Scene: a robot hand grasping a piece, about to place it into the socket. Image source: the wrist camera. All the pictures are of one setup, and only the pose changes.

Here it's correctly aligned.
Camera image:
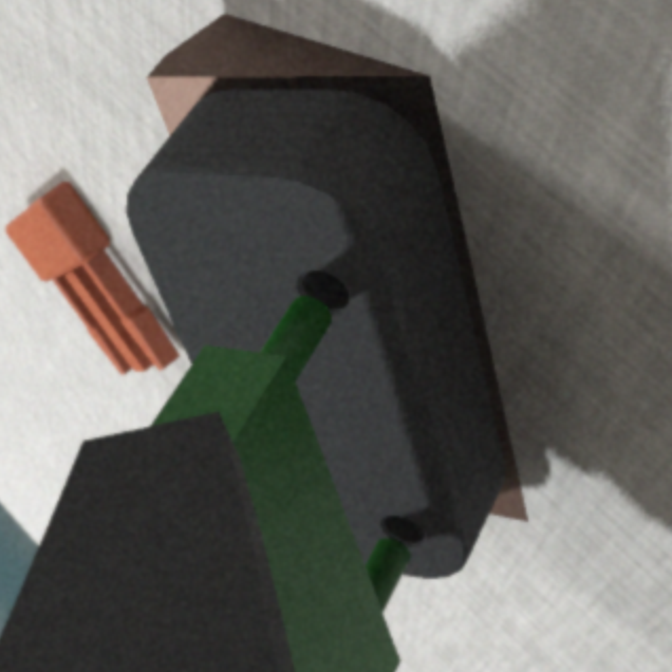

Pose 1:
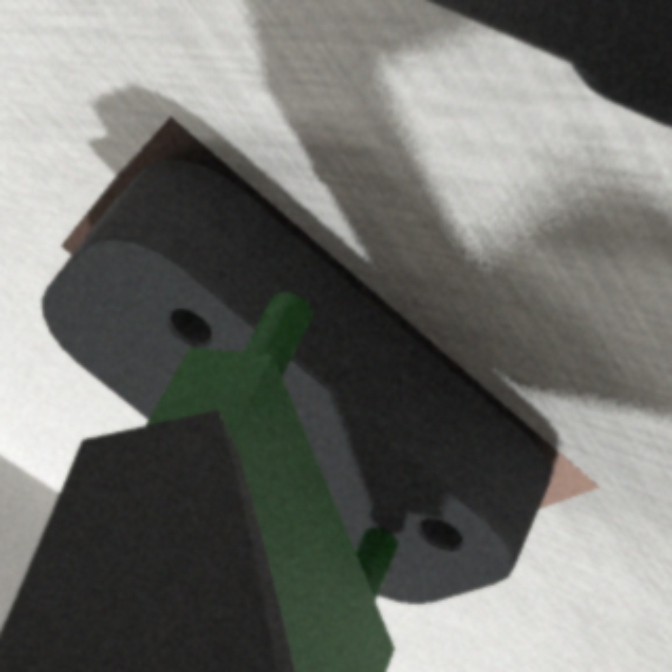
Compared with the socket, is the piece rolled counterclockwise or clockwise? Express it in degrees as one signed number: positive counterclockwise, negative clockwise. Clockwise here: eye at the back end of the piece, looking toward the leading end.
-38
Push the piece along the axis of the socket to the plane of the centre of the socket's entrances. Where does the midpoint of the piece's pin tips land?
[348, 420]

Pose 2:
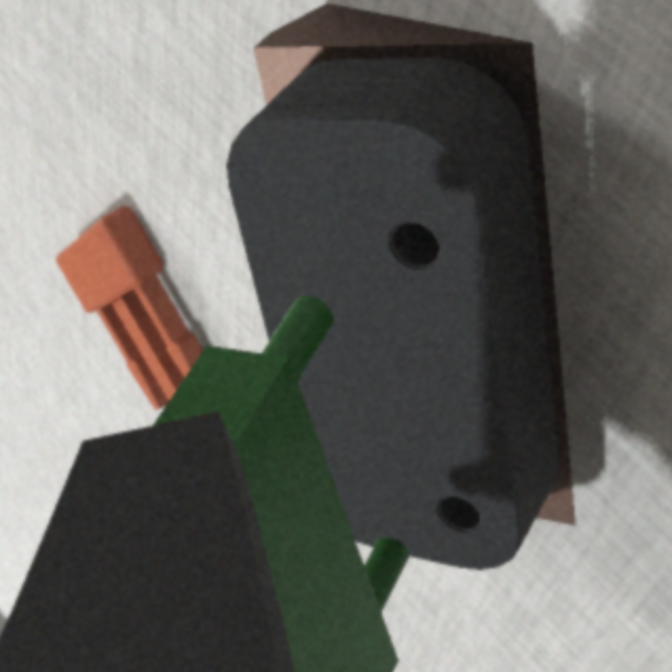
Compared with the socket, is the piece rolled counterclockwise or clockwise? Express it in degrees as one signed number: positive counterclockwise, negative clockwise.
-1
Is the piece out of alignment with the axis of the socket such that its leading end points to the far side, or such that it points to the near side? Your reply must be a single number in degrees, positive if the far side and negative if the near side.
-7
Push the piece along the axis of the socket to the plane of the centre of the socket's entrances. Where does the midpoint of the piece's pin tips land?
[403, 375]

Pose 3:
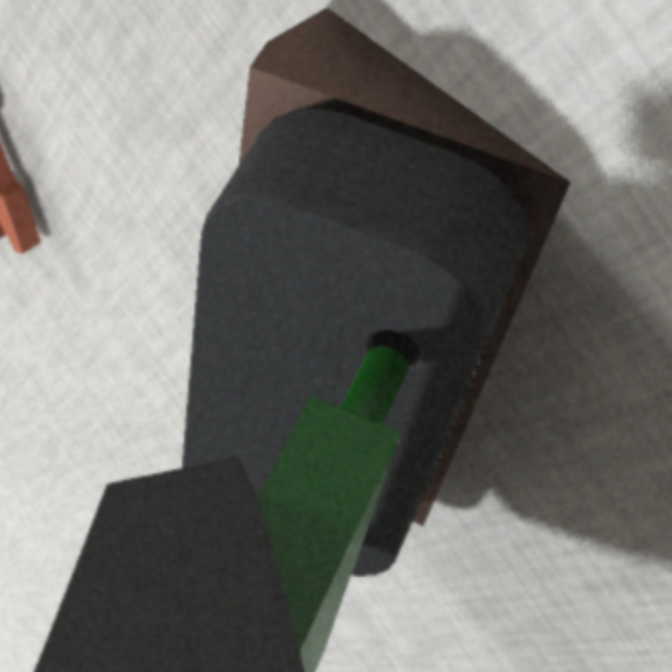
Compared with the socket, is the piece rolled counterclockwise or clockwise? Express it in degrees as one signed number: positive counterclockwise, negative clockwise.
0
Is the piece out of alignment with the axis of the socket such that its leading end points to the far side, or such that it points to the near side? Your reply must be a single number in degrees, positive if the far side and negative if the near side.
0
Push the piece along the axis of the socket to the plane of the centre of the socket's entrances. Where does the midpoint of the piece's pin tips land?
[362, 452]

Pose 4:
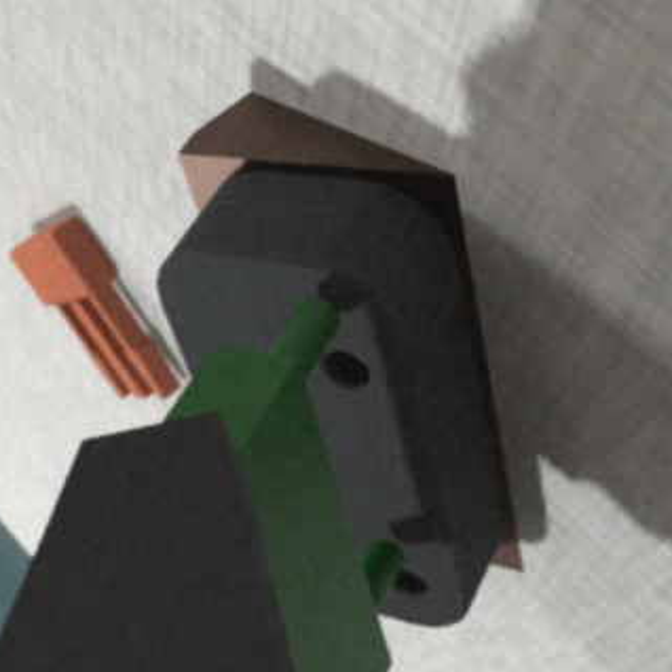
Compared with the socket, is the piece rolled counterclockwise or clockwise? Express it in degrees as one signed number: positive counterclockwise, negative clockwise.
0
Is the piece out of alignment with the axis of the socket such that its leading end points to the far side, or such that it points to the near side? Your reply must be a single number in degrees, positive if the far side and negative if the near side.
1
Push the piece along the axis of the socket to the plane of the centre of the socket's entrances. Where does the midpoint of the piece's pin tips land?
[365, 430]

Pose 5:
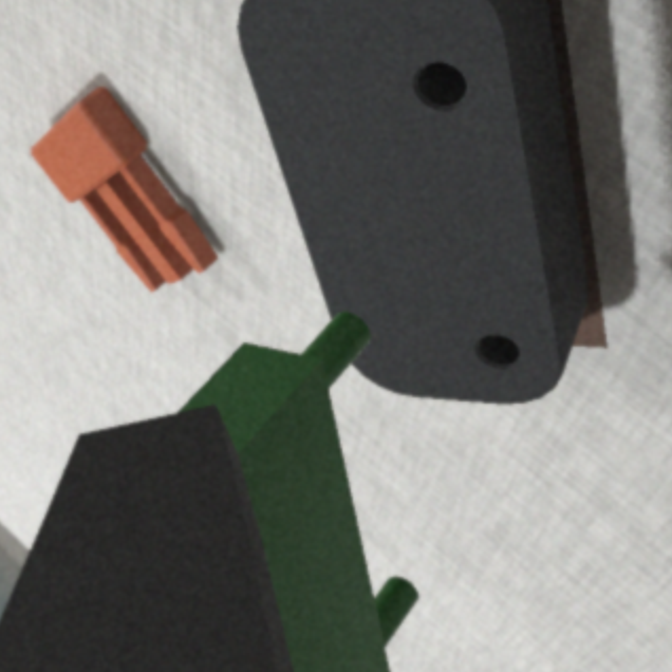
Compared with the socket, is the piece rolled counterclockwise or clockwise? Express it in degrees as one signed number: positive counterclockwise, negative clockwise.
-1
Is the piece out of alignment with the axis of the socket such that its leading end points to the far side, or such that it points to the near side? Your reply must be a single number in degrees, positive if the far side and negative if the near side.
3
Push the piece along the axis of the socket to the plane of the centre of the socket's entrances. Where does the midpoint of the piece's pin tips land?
[451, 305]

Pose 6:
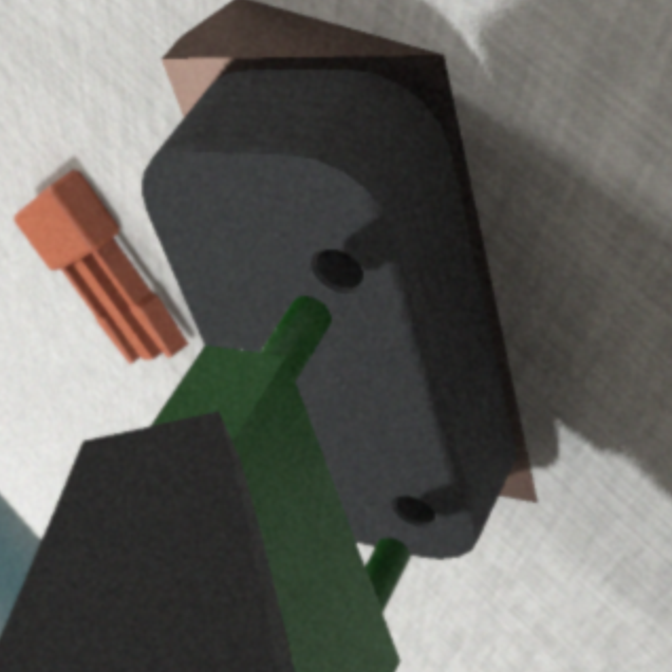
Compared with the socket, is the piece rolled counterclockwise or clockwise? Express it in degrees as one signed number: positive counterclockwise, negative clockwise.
0
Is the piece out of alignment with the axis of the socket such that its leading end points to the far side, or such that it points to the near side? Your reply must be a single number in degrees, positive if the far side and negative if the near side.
0
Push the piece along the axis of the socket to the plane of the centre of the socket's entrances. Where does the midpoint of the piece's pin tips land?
[378, 404]

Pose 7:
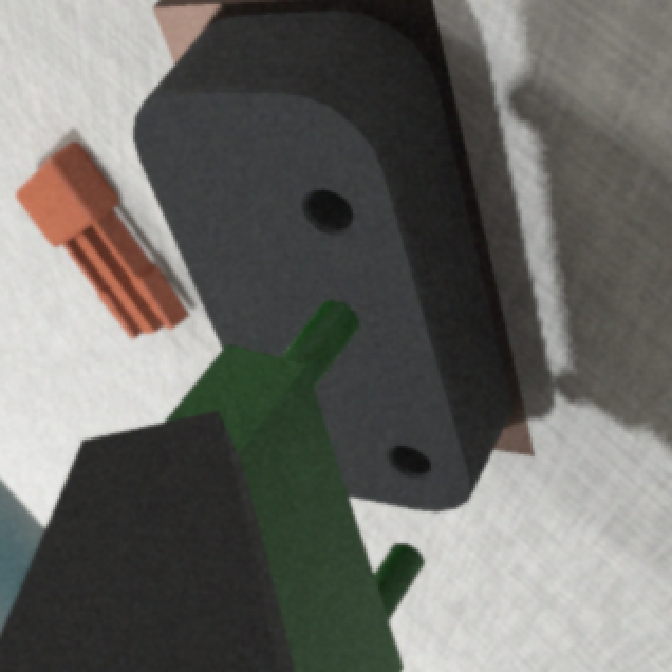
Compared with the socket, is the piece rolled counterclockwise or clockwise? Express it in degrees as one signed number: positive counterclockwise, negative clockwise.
-3
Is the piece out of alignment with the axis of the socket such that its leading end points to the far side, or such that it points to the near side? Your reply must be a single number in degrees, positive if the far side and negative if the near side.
-3
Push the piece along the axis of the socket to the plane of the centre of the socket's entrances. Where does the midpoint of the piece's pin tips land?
[414, 381]
